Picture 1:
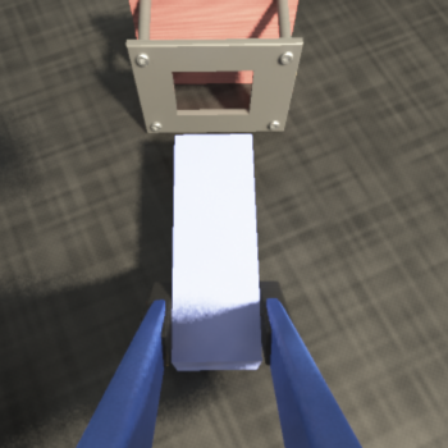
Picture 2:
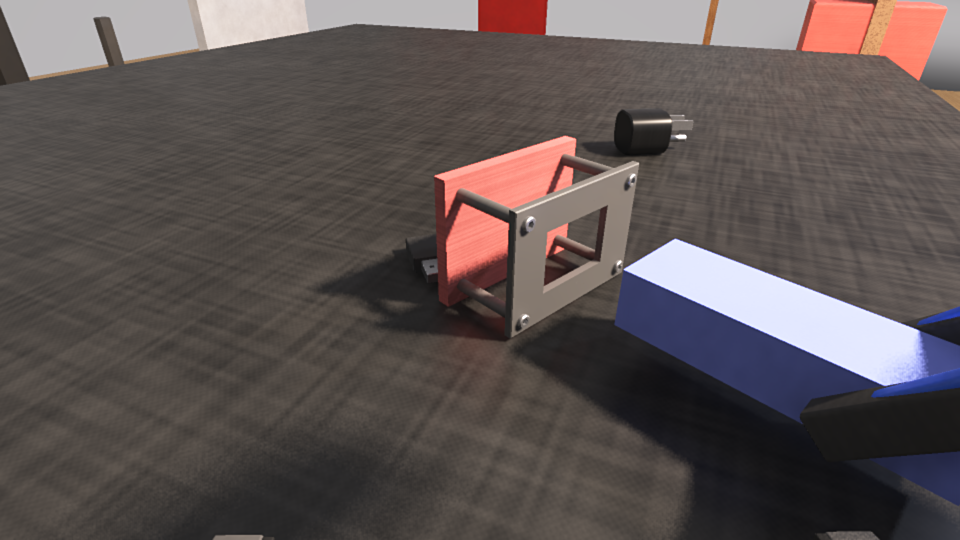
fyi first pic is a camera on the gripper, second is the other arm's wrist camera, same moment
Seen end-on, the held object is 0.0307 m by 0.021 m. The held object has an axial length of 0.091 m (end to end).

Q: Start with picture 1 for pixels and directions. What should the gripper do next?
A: It's lined up and straight, so push it straight in.
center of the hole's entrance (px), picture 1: (212, 94)
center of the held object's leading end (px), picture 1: (213, 151)
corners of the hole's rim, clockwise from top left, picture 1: (171, 71), (253, 70), (249, 114), (176, 115)
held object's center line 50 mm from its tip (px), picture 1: (215, 260)
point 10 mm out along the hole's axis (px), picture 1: (213, 113)
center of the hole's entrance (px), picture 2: (576, 248)
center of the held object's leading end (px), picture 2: (645, 281)
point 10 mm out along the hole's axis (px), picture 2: (598, 258)
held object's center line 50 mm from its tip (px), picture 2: (803, 351)
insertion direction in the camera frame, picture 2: [-0.68, -0.37, 0.63]
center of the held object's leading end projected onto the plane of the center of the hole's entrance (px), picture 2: (575, 250)
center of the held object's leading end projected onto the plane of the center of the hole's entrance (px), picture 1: (212, 95)
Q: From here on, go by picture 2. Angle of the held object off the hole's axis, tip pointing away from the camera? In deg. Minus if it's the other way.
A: 0
